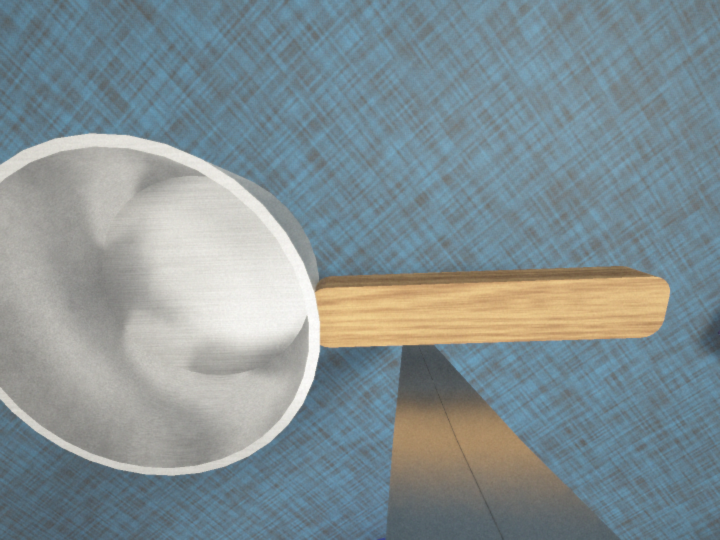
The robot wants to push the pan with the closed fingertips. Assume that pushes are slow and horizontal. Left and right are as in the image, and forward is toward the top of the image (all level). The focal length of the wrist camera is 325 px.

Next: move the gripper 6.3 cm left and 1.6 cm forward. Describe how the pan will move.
It slides along with almost no turn.
